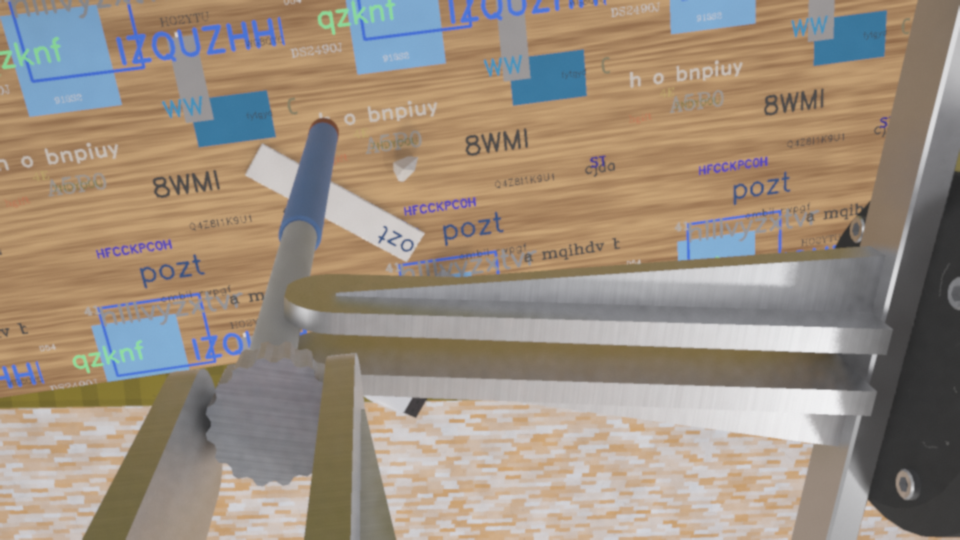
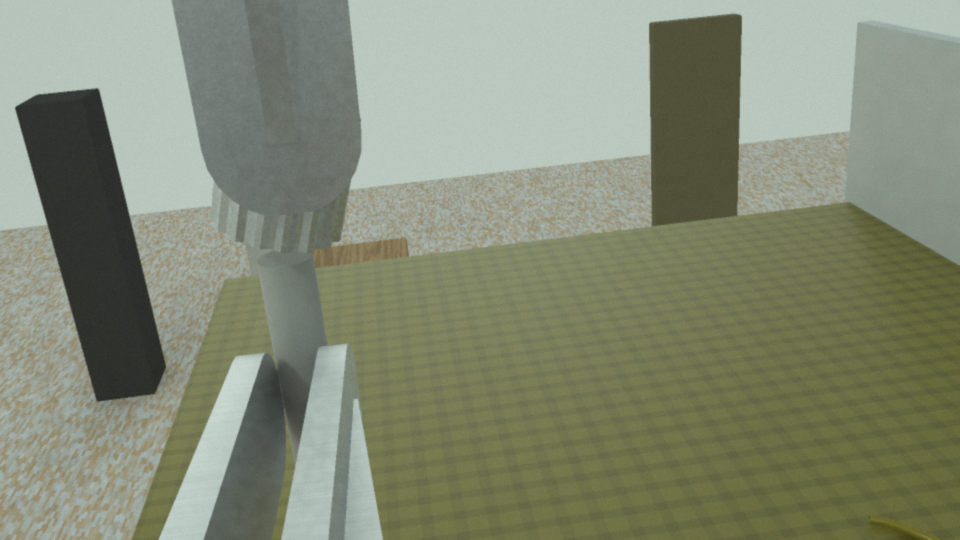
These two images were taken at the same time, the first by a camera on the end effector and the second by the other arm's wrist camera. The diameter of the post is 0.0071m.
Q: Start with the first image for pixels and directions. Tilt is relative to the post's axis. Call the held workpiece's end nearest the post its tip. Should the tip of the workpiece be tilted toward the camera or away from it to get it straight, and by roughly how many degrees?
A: Toward the camera, 17.6°

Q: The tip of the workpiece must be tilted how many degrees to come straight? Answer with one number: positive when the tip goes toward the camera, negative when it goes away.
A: +17.6°
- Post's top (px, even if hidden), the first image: (265, 381)
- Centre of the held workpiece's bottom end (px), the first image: (276, 398)
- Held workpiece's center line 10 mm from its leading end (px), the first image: (274, 413)
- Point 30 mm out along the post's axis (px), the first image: (237, 504)
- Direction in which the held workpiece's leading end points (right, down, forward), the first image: [-0.19, -0.06, 0.98]
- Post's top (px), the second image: (284, 257)
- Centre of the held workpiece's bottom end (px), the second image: (277, 225)
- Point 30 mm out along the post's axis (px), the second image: (242, 15)
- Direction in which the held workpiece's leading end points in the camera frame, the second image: [-0.22, 0.89, 0.40]
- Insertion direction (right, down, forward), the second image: [0.08, 0.92, 0.37]
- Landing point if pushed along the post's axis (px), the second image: (283, 262)
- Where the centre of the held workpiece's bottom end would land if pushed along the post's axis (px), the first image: (279, 381)

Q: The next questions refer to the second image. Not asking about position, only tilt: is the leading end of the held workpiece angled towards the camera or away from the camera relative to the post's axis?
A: Away

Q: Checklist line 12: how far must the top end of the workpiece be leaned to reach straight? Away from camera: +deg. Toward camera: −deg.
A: 6.9°
